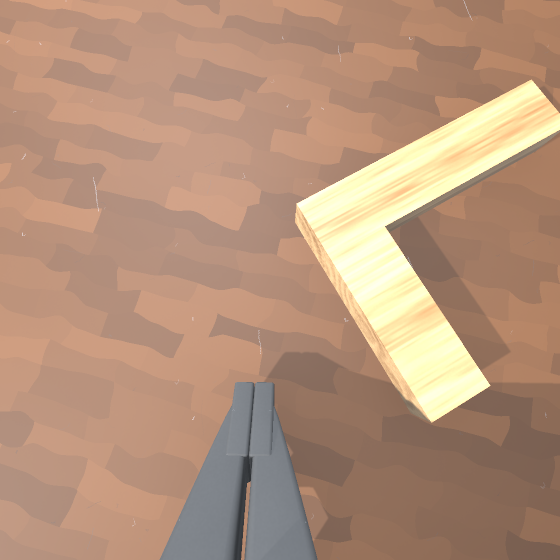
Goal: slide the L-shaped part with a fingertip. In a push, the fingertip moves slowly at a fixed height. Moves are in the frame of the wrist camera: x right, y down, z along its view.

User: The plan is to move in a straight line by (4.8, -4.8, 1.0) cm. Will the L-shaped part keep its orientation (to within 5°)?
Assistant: Yes

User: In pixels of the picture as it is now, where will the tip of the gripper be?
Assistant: (371, 274)

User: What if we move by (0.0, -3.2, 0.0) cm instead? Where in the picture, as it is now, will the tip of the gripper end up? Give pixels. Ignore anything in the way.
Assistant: (255, 315)

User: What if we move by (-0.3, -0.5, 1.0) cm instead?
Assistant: (249, 376)
